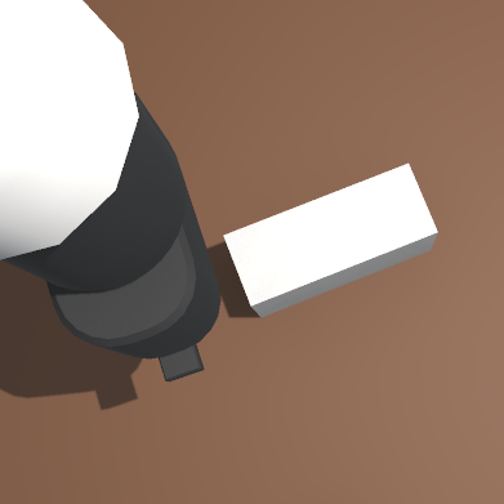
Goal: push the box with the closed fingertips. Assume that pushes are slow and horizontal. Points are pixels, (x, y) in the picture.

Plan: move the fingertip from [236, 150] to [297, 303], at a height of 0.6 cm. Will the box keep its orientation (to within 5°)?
No
